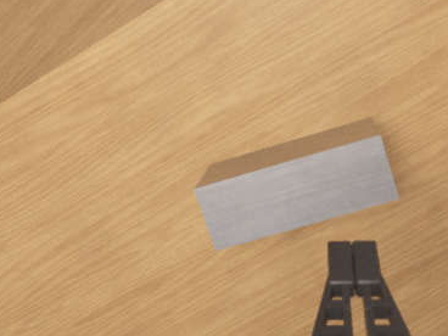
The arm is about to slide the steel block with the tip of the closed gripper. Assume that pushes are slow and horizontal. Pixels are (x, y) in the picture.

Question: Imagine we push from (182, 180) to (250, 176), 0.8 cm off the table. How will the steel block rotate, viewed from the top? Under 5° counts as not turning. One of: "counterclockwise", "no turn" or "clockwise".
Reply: no turn
